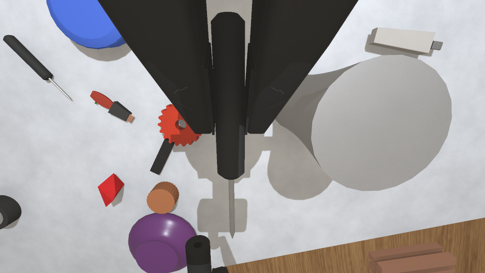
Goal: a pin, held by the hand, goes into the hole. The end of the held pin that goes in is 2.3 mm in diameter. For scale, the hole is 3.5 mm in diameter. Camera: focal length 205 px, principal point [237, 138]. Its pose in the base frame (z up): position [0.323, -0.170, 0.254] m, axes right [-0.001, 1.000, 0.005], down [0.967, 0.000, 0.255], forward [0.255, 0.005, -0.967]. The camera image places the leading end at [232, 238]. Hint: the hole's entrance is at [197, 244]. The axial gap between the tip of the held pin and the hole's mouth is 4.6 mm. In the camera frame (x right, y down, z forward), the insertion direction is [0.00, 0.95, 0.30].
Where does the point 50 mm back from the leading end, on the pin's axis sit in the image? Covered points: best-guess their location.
[230, 130]
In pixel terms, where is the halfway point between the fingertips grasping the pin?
[229, 121]
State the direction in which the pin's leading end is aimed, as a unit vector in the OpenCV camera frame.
[0.01, 0.95, 0.31]
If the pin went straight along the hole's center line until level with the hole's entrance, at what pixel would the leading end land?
[232, 246]
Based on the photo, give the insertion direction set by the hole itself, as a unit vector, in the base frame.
[1.00, 0.00, -0.05]
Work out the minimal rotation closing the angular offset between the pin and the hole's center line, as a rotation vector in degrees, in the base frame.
[0, -1, -1]
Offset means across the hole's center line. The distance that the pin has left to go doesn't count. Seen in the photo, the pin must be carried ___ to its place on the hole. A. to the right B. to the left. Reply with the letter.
B
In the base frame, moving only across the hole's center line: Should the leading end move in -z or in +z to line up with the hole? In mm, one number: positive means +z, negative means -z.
-1.4
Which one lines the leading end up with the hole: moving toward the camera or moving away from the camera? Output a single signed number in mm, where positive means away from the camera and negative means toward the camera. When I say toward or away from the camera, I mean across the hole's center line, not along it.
3.5
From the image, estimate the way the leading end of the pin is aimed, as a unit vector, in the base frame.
[1.00, 0.01, -0.06]
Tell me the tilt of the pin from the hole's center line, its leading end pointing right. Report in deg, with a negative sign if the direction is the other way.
0.7
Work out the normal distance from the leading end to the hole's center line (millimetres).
16.1 mm
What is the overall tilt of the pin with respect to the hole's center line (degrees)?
0.9 degrees
